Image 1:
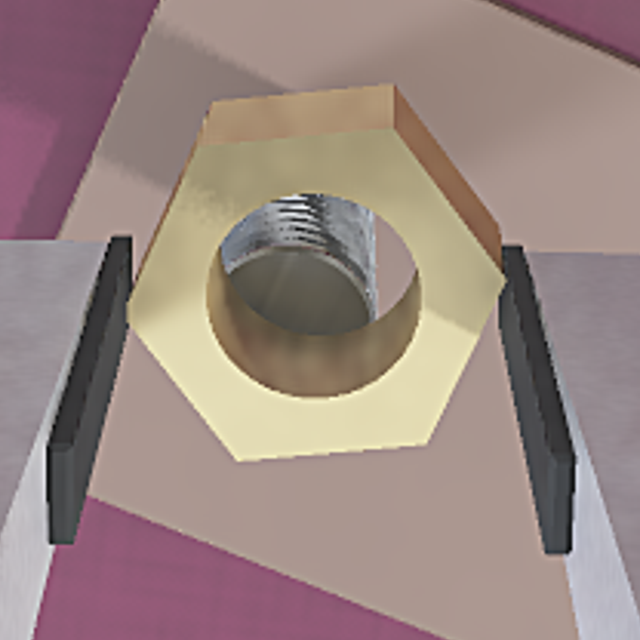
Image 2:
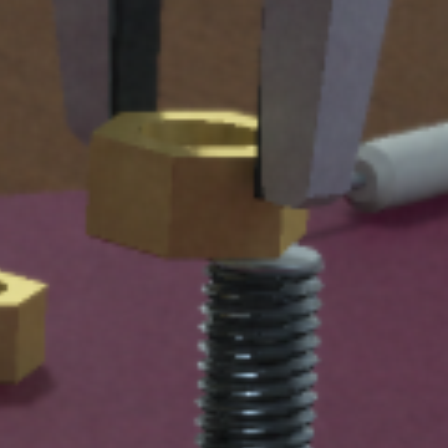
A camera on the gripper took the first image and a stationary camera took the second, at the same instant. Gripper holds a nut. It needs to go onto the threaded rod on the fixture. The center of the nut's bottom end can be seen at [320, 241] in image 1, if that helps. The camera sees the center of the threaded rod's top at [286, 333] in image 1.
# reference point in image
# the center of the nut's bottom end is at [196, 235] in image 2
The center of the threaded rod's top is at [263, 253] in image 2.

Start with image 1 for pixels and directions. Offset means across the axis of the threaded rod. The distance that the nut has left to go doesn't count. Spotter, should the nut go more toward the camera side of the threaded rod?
No
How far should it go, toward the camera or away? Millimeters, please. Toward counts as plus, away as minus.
-6.9 mm
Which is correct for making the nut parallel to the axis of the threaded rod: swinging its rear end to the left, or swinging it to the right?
right
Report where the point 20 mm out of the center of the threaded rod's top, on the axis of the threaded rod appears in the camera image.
[278, 464]
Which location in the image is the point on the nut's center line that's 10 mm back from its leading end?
[313, 296]
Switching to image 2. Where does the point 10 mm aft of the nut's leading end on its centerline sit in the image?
[203, 135]
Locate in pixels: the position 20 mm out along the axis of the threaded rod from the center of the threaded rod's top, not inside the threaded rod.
[273, 53]
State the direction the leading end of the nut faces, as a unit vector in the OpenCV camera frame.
[-0.09, 0.97, 0.23]
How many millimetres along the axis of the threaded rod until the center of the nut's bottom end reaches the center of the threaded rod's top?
2.0 mm
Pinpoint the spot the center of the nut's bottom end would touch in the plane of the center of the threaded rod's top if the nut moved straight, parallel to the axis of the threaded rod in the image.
[195, 256]
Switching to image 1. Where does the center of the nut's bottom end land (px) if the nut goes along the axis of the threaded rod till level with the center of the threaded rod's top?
[320, 230]
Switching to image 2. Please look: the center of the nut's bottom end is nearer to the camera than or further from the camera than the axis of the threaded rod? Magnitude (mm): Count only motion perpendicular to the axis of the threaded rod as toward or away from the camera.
nearer, 2.7 mm
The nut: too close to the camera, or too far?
Too close
